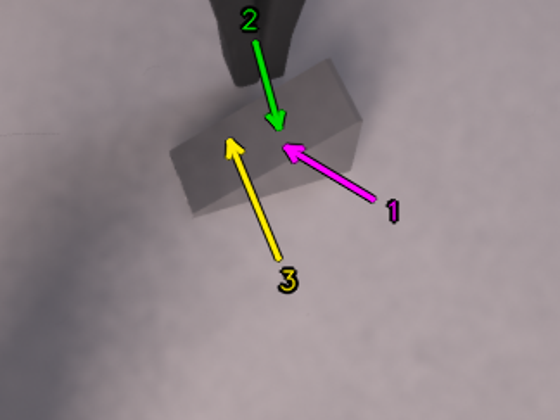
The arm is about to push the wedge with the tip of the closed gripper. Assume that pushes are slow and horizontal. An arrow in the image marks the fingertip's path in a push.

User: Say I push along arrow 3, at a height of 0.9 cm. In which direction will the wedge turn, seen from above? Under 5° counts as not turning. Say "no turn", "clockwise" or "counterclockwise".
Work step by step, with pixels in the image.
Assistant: The push goes from (278, 258) to (229, 141).
In the image, it goes mostly up.
The center of mass is at (282, 140).
The push's line passes left of the center of mass.
Pushing up, left of the center of mass, turns it clockwise.
Answer: clockwise
